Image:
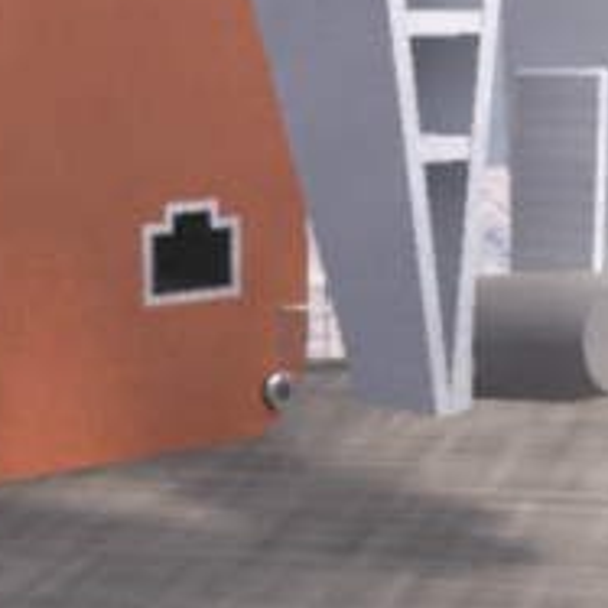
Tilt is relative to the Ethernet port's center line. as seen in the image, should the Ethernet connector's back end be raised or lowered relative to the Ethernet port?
it should be lowered.
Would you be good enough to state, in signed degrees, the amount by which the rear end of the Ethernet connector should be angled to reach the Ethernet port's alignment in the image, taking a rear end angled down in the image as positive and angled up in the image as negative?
+5°
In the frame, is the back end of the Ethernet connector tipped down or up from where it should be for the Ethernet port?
up
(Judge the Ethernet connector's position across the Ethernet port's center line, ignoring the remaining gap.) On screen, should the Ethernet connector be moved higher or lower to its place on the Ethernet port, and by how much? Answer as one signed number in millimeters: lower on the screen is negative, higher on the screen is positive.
+6 mm
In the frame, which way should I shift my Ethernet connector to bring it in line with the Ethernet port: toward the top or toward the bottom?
top
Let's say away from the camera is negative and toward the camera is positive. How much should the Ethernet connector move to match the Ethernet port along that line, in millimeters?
-6 mm
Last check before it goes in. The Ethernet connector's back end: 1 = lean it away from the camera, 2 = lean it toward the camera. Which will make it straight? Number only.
1
